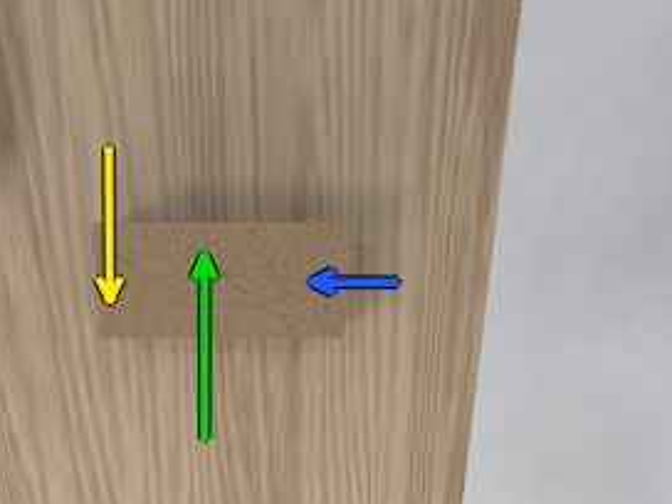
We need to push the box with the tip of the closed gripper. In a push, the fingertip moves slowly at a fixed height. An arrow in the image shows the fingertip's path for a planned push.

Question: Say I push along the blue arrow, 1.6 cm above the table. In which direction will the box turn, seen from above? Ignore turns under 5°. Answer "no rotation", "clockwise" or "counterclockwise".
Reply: no rotation
